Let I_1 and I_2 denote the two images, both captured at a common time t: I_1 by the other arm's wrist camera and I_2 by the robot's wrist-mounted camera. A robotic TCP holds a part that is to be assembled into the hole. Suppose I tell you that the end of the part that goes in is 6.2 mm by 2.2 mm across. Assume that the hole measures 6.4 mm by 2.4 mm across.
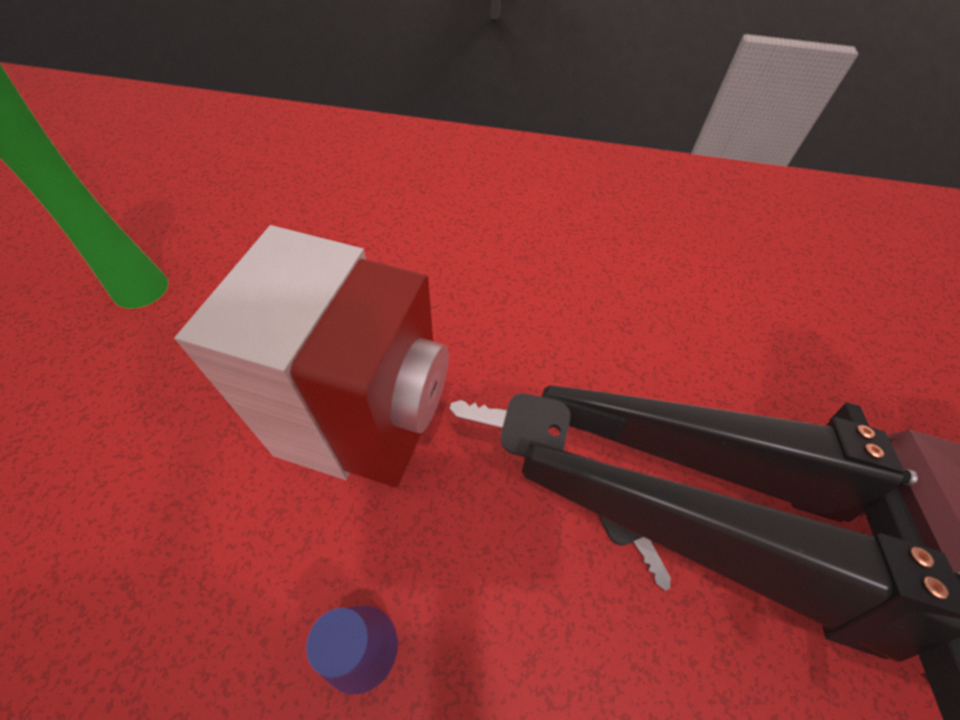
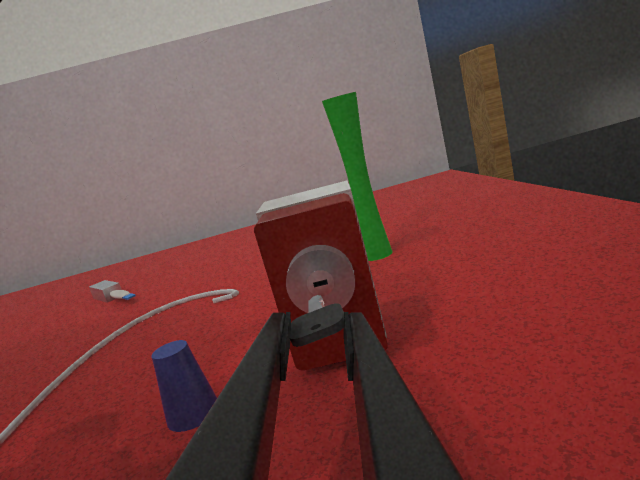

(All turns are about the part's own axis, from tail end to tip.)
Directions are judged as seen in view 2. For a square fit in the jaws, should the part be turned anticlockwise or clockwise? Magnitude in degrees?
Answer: clockwise, 22°
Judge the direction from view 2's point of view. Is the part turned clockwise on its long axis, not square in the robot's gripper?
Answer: no
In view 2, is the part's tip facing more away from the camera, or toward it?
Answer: away
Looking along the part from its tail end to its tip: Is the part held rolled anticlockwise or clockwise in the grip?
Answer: anticlockwise
